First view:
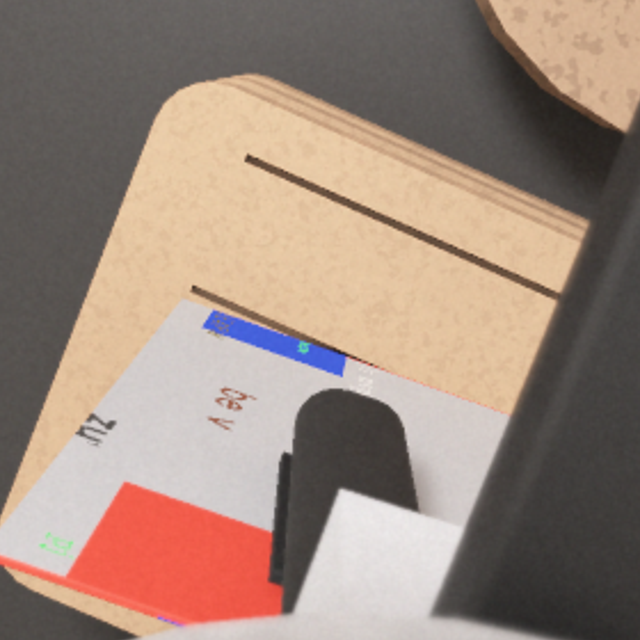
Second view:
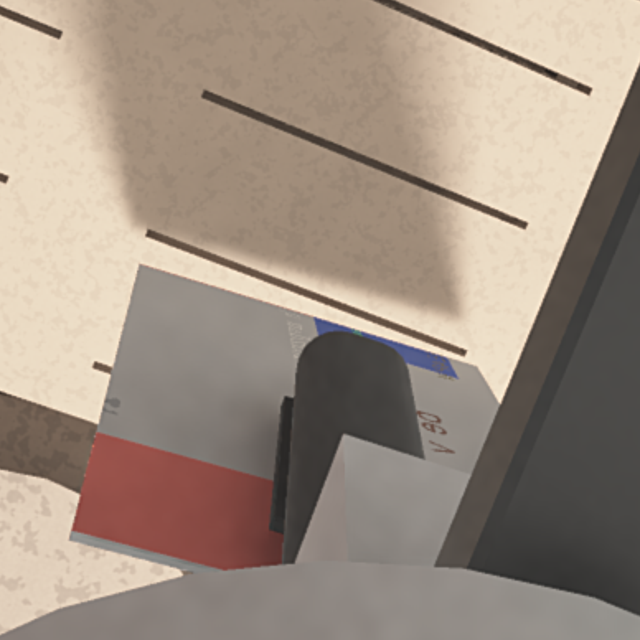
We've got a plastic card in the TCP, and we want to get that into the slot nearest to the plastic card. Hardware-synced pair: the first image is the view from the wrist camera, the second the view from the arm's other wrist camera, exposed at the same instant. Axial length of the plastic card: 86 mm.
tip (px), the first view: [346, 359]
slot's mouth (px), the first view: [346, 357]
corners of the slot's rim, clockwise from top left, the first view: [198, 287], [496, 419], [493, 426], [195, 294]
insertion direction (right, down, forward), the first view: [0.07, -0.23, 0.97]
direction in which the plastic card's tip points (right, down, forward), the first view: [0.06, -0.27, 0.96]
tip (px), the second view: [311, 318]
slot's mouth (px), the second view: [311, 295]
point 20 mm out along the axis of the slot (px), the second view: [323, 339]
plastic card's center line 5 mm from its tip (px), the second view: [314, 328]
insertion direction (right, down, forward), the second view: [-0.12, -0.29, 0.95]
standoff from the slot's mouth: 6.7 mm
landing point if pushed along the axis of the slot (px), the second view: [308, 304]
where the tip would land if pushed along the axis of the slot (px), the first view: [349, 348]

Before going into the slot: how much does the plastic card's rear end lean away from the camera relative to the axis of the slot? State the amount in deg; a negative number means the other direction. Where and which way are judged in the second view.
-2

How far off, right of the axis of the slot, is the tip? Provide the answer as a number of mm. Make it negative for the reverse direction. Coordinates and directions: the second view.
-0.8

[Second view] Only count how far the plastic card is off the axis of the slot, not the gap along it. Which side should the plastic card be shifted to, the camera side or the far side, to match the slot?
The camera side, 1.3 mm.

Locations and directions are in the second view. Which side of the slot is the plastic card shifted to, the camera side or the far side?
The far side, 1.3 mm.

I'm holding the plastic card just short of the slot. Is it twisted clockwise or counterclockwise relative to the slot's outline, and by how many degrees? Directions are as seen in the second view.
Counterclockwise, 4 degrees.

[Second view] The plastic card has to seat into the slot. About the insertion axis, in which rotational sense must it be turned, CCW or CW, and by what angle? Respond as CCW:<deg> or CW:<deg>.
CW:4
